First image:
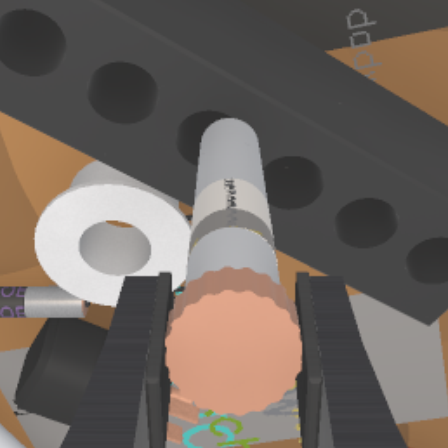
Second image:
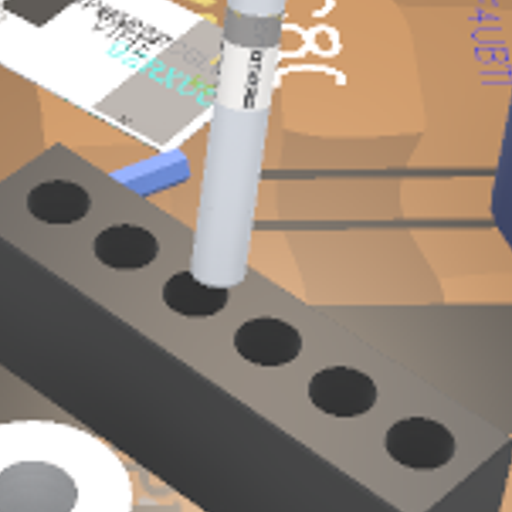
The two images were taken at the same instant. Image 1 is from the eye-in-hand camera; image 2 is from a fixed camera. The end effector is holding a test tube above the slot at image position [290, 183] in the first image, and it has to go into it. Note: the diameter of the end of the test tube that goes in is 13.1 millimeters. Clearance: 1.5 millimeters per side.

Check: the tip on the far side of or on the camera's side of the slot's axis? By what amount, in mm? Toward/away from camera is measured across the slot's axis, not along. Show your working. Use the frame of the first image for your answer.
The first image: tip at (229, 145), slot at (290, 183)
The second image: tip at (217, 276), slot at (267, 341)
Let g be the gap along the axis, d the offset away from the first image's camera, and s the offset to the right in the first image
s ≈ -14.0 mm
In the first image it looks -9.9 mm out along the axis: 0.59 g + 0.8 d + 0.05 s = -9.9
In the second image it looks 14.3 mm out along the axis: 0.7 g - 0.72 d = 14.3
Solving: g = 4.9 mm, d = -15.1 mm
So: camera's side, 15.1 mm

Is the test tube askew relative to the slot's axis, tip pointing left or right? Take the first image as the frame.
left

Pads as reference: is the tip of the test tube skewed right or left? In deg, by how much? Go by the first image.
left, 1°

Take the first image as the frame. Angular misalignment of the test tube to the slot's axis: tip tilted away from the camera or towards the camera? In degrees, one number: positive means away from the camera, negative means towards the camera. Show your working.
Tip at (229, 145)
50 mm back along its center line: (231, 222)
If it were straight, that would be at (227, 301)
The difference has a component of 68.9 px towards the camera
At about 4.37 px/mm, that's 68.9 / 4.37 = 15.8 mm
Its rear end leans asin(15.8 / 50) = 18° that way, so its tip points away from the camera
So: 18

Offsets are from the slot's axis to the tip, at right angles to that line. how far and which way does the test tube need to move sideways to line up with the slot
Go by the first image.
14.0 mm right

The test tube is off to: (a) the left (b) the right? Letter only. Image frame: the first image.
a
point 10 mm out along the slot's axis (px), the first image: (293, 208)
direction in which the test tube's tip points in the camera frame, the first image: [-0.01, -0.26, 0.96]
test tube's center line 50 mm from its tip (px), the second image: (244, 84)
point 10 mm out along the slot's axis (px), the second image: (271, 312)
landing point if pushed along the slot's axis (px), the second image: (215, 291)
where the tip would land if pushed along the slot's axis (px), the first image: (229, 133)

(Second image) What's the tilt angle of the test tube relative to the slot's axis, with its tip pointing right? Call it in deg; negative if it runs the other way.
-2

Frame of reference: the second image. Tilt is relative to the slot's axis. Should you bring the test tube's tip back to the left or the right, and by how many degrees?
The right, 2°
